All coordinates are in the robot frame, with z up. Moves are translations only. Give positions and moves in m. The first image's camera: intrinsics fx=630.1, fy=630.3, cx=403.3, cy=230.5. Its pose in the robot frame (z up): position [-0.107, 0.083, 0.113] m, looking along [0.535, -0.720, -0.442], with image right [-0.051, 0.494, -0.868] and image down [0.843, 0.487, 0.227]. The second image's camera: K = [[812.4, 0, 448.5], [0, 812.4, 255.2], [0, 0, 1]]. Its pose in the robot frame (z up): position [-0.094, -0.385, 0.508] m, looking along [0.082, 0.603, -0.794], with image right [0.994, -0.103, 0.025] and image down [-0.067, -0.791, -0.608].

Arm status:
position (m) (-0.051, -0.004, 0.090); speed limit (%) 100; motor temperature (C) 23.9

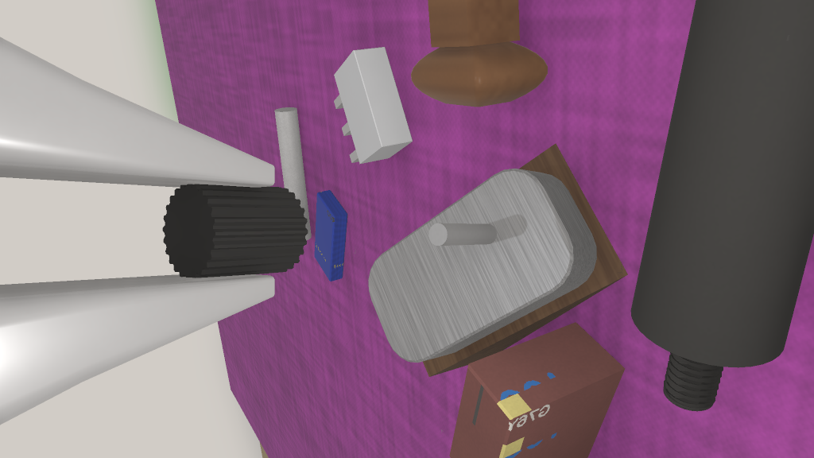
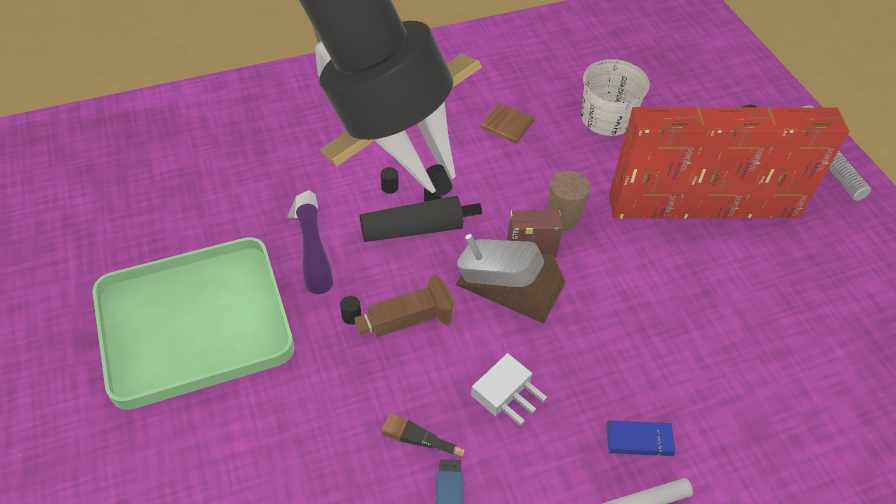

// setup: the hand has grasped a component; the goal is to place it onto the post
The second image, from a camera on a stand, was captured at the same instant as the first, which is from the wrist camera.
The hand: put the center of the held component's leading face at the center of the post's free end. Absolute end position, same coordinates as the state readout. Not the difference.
(-0.033, -0.015, 0.049)

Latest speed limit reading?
100%

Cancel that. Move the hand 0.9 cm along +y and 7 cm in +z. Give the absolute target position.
(-0.051, 0.005, 0.160)
